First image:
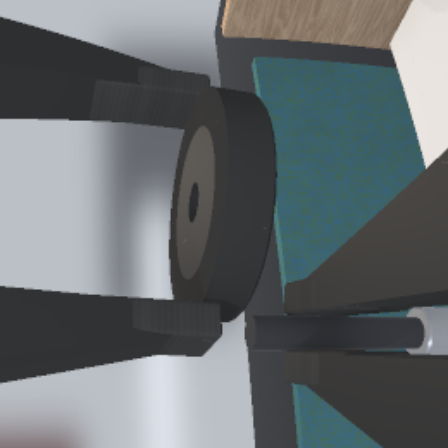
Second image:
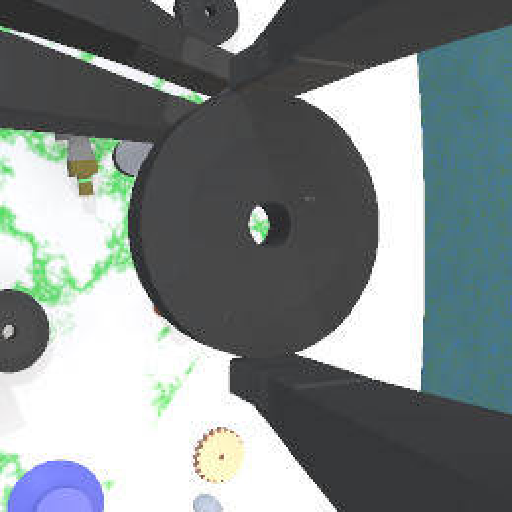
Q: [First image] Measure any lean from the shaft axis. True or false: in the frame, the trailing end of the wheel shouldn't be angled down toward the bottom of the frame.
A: False
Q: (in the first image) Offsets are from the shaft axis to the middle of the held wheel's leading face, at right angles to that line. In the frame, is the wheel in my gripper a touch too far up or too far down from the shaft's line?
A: up
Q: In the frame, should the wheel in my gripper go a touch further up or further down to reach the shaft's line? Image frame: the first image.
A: down
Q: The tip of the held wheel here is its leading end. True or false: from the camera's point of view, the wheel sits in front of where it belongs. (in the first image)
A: False
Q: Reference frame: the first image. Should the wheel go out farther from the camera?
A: No
